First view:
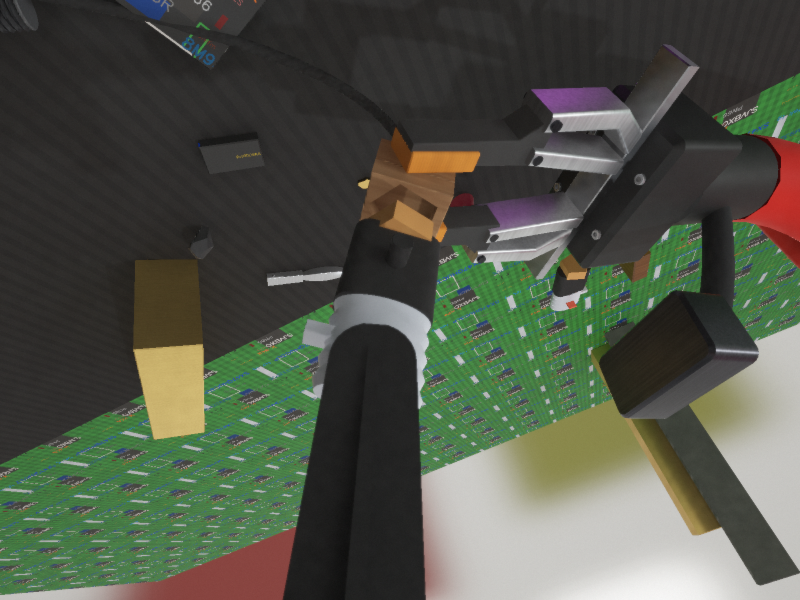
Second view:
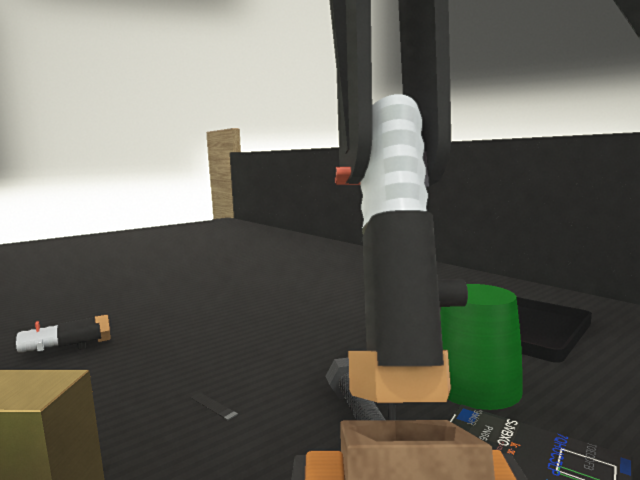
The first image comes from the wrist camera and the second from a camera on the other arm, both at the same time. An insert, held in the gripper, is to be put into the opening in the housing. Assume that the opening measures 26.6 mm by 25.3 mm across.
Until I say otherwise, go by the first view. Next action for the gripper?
It's lined up and straight, so guide it straight in.
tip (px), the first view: [399, 228]
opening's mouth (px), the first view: [402, 215]
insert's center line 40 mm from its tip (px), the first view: [383, 310]
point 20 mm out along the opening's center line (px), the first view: [395, 251]
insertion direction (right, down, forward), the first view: [0.13, -0.75, 0.65]
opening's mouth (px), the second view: [405, 430]
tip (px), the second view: [403, 396]
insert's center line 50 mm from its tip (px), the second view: [392, 199]
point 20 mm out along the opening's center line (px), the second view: [400, 343]
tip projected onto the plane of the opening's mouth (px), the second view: [405, 430]
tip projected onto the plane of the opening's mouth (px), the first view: [402, 215]
